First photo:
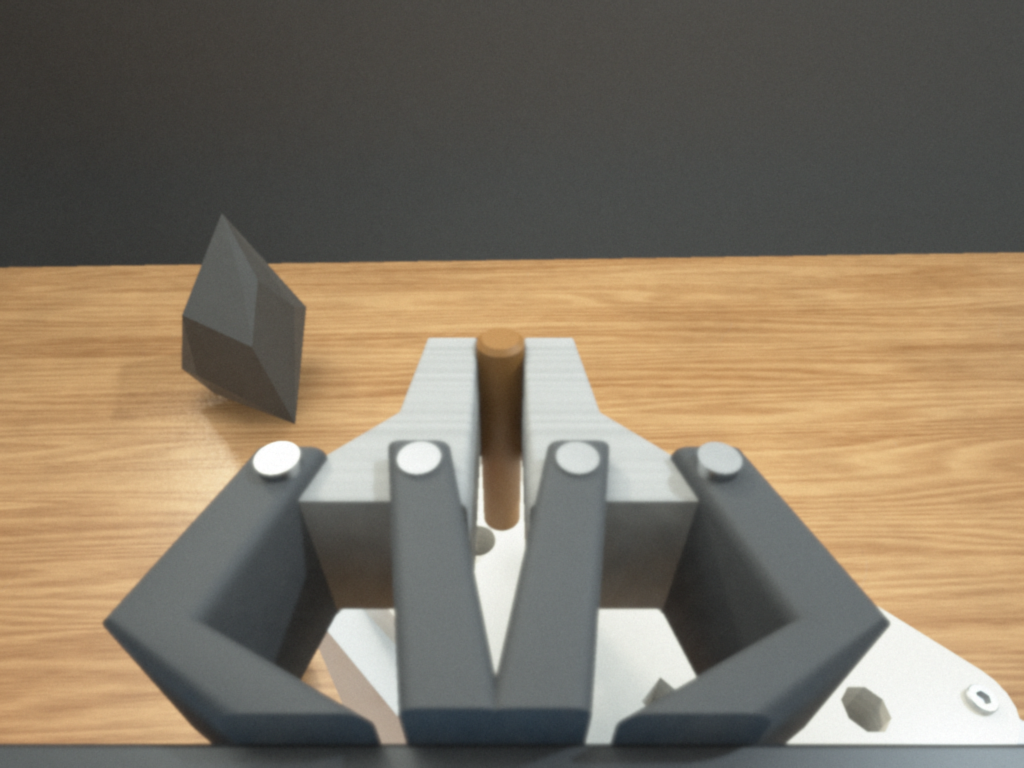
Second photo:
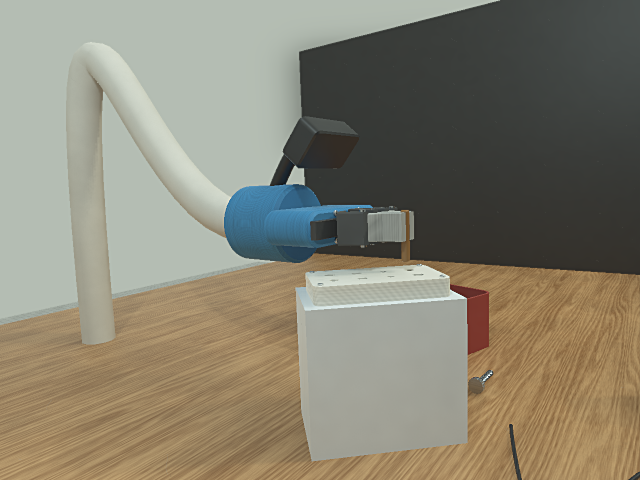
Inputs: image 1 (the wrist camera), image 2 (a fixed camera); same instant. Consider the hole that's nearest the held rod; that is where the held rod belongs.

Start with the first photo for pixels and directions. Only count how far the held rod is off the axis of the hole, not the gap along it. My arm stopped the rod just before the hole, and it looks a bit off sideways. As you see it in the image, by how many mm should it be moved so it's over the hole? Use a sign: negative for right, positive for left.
+4.6 mm

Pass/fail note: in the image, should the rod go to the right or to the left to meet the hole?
To the left

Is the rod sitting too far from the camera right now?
No

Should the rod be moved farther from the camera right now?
Yes

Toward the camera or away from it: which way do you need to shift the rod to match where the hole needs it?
Away
